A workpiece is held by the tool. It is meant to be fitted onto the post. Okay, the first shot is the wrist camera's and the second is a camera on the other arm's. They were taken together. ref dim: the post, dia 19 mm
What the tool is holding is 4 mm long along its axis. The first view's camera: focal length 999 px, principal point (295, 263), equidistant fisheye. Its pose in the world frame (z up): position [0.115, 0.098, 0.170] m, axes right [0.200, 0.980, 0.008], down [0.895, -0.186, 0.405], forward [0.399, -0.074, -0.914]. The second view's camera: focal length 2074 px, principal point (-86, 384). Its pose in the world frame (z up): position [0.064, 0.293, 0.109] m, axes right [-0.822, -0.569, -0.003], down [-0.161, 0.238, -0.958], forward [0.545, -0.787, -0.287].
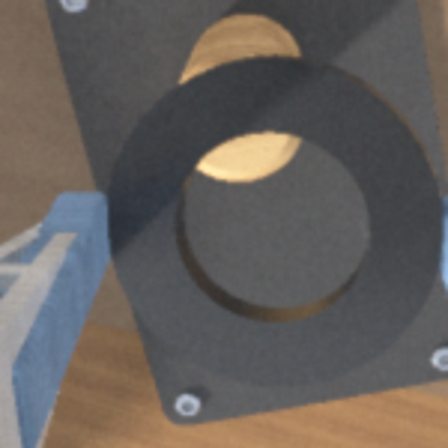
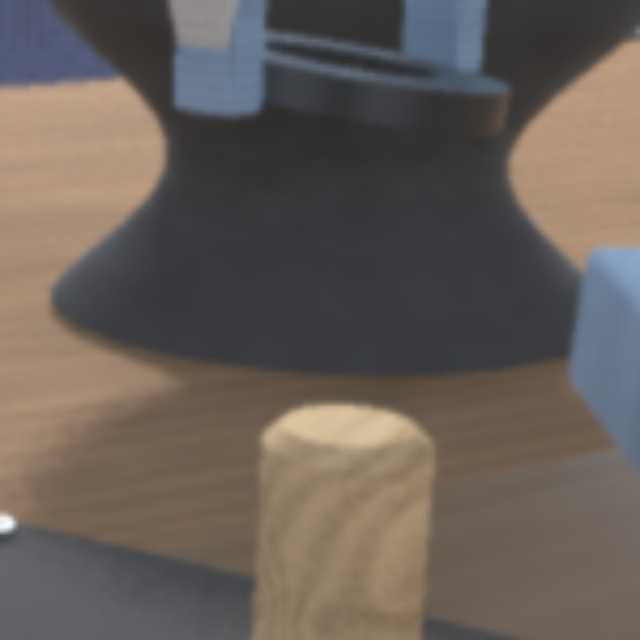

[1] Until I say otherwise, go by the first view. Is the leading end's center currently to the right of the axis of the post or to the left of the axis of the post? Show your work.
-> Leading end at (276, 219), post at (237, 121)
Gap along the axis ≈ 37.3 mm
Pushed straight on, it lands at (279, 120)
Its miss has a component of 41.9 px to the right
Scale that way ≈ 7.24 px/mm
Offset = 41.9 / 7.24 = 5.8 mm
Final answer: right
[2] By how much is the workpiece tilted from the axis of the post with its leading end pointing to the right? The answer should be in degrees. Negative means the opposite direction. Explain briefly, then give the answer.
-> Leading end at (276, 219)
10 mm back along its center line: (263, 247)
If it were straight, that would be at (275, 257)
The difference has a component of 13.6 px to the left
At about 10.67 px/mm, that's 13.6 / 10.67 = 1.3 mm
Its rear end leans asin(1.3 / 10) = 7° that way, so its leading end points to the right
Final answer: 7
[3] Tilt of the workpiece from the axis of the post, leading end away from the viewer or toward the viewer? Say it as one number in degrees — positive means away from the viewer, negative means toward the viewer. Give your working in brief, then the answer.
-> Leading end at (276, 219)
10 mm back along its center line: (263, 247)
If it were straight, that would be at (275, 257)
The difference has a component of 9.0 px toward the viewer
At about 9.81 px/mm, that's 9.0 / 9.81 = 0.9 mm
Its rear end leans asin(0.9 / 10) = 5° that way, so its leading end points away from the viewer
Final answer: 5
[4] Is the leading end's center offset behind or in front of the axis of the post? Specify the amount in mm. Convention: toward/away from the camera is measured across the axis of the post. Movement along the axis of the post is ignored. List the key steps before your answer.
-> The first view: leading end at (276, 219), post at (237, 121)
The second view: leading end at (337, 100), post at (348, 425)
Let g be the gap along the axis, d the offset away from the first view's camera, and s the offset to the right in the first view
s ≈ 5.8 mm
In the first view it looks 9.2 mm out along the axis: 0.28 g + 0.96 d - 0.07 s = 9.2
In the second view it looks 34.1 mm out along the axis: 0.95 g + 0.19 d - 0.23 s = 34.1
Solving: g = 37.5 mm, d = -0.9 mm
Final answer: in front, 0.9 mm
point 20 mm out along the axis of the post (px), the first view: (229, 166)
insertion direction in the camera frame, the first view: [-0.01, -0.41, 0.91]
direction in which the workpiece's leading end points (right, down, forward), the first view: [0.11, -0.30, 0.95]
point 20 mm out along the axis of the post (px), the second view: (359, 251)
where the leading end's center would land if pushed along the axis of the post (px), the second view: (318, 436)
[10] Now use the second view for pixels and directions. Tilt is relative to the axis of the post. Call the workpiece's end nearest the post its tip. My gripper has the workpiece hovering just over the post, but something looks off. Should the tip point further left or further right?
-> Further right.
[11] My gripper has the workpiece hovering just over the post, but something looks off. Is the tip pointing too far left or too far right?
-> Too far left.
